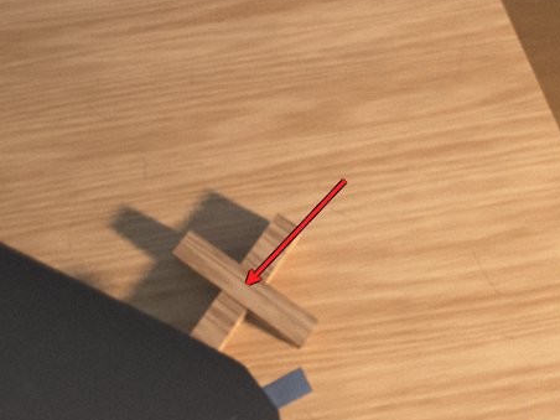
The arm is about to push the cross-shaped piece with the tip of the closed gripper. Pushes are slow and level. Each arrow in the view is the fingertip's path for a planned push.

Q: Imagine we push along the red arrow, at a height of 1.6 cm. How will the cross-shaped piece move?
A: It slides along with almost no turn.
